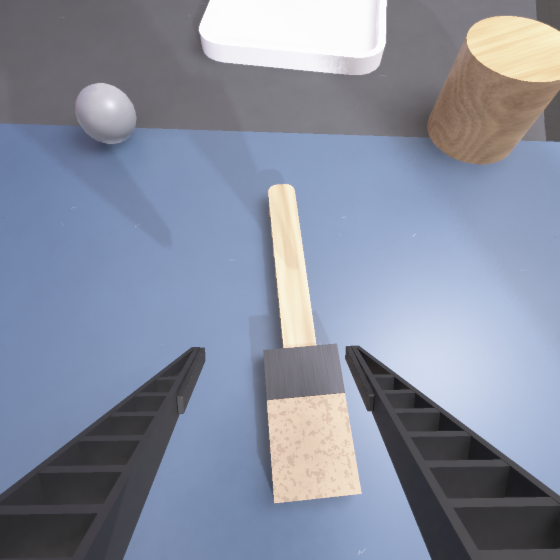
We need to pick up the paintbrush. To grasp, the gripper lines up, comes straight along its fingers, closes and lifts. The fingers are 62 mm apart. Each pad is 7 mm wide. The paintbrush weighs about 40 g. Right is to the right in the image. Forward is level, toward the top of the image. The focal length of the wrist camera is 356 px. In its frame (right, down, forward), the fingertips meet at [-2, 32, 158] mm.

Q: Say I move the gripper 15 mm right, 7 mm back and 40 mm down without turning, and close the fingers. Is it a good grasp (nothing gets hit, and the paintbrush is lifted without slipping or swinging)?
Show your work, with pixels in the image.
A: Open fingertips: [246, 384] and [361, 383]
Their height above the table: 6 mm
Way in: clear.
The fingers overlap it by 11 mm from their tips.
Width at the pads: 40 mm
Once gripped, the pads press on it head-on.
Weight: about 40 g
Center of mass: [298, 341]
The pads can hold that.
Answer: Yes.
